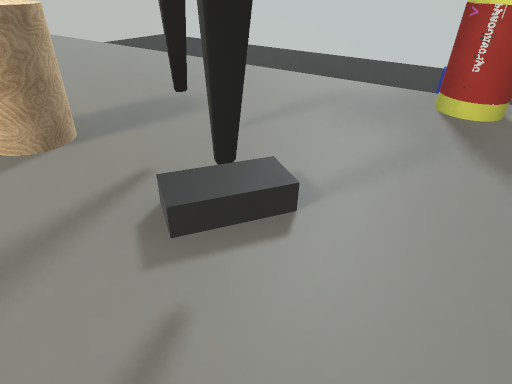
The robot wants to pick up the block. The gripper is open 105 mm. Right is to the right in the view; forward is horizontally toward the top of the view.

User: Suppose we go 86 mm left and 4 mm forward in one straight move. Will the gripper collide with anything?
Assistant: Yes.
